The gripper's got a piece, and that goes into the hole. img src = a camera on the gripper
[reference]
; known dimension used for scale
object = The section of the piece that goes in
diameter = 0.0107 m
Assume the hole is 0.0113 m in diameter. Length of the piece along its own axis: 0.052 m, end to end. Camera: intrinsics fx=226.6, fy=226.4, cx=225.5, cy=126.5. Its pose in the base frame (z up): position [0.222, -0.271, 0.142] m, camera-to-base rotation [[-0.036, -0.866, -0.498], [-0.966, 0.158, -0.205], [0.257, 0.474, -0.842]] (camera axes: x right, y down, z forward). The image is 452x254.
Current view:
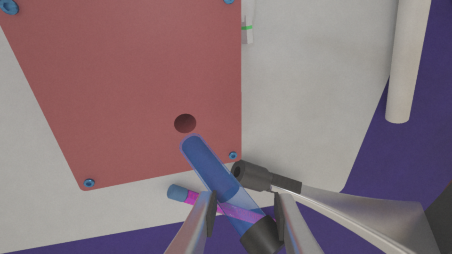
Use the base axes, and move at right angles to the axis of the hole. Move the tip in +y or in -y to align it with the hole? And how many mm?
-y, 0.1 mm
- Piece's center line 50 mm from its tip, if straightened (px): (214, 251)
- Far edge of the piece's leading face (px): (190, 148)
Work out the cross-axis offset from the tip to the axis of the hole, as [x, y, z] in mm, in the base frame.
[-2.0, -0.1, 0.0]
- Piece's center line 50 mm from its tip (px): (269, 246)
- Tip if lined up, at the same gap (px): (190, 145)
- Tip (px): (189, 141)
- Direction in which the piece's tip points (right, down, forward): [-0.58, -0.61, 0.54]
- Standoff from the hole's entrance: 20.7 mm
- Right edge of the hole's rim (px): (196, 121)
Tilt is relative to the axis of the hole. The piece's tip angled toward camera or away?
toward
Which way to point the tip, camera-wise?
Away from the camera.
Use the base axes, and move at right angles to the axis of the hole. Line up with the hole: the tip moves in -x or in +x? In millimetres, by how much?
-x, 2.0 mm
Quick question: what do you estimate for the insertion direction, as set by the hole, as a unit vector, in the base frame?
[0.00, 0.00, -1.00]
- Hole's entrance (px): (185, 123)
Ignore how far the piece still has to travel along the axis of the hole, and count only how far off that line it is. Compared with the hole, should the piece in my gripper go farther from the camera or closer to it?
It should go farther from the camera.
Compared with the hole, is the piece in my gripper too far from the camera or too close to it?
It's too close to the camera.
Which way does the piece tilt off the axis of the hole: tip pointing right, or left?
Left
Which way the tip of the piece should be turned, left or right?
It should be turned to the right.
